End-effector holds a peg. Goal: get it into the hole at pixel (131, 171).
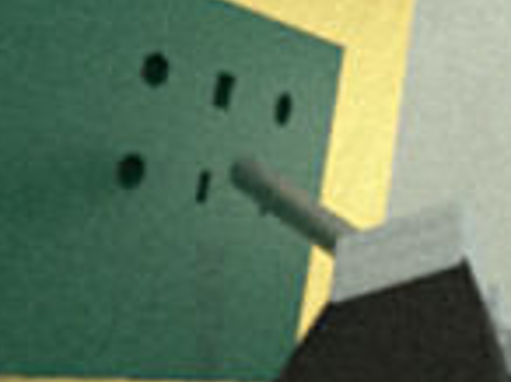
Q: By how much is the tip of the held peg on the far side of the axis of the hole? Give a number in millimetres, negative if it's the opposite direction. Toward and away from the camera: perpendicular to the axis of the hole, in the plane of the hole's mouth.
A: 11

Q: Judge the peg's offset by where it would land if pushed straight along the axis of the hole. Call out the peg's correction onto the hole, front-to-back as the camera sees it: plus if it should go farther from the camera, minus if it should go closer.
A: -11 mm

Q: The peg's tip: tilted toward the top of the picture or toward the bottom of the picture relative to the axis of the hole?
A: Up

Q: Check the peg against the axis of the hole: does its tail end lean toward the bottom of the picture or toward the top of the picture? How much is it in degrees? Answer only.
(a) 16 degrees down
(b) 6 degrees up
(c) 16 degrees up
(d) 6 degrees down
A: a

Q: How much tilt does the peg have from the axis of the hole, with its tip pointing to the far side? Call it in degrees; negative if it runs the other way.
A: 14

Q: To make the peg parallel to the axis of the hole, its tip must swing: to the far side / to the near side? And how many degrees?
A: 14 degrees to the near side

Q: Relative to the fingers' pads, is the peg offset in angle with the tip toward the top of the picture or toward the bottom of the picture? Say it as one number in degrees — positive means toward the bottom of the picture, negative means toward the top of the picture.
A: -2
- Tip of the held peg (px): (242, 170)
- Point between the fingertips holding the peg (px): (428, 281)
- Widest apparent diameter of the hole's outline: 38 px
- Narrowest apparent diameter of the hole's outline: 28 px
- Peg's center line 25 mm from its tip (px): (347, 244)
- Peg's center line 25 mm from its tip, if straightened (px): (396, 181)
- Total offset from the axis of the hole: 11 mm
